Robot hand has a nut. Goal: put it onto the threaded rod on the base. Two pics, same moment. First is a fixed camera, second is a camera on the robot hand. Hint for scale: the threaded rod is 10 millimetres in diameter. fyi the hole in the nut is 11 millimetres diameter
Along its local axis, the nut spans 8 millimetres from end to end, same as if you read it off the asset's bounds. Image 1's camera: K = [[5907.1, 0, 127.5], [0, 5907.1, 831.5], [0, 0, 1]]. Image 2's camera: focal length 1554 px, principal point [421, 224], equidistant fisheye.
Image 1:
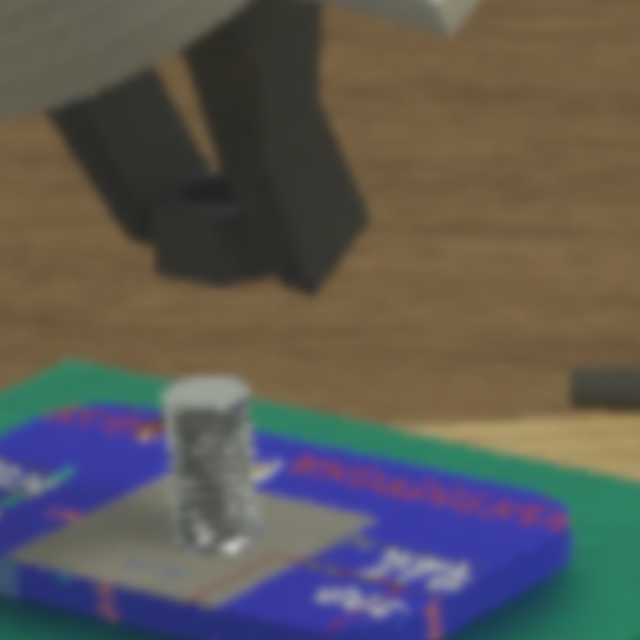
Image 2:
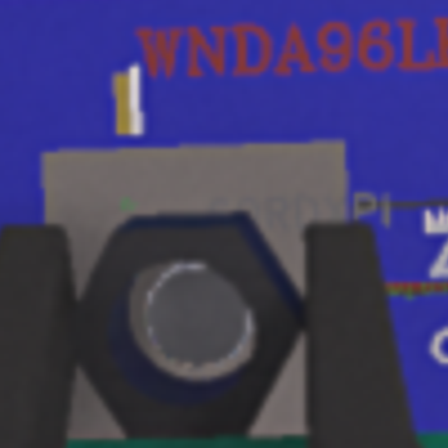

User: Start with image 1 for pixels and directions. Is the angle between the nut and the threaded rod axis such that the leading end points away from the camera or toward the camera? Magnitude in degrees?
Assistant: 0°

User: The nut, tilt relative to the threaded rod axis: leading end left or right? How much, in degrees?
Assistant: 0°

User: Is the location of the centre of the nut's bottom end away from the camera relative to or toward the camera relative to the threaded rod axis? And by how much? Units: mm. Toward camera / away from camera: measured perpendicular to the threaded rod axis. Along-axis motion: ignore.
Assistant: Away, 1.2 mm

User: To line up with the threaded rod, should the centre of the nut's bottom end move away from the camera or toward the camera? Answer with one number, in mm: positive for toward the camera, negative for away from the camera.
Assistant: 1.2
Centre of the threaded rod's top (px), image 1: [206, 391]
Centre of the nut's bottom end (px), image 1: [232, 262]
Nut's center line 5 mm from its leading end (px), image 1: [229, 219]
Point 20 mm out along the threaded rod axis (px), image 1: [193, 222]
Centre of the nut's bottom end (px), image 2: [196, 311]
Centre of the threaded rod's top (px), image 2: [197, 317]
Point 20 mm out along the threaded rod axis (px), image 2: [160, 370]
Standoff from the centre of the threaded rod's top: 14.6 mm
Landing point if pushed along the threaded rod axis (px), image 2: [220, 278]
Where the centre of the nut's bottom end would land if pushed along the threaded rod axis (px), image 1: [240, 384]
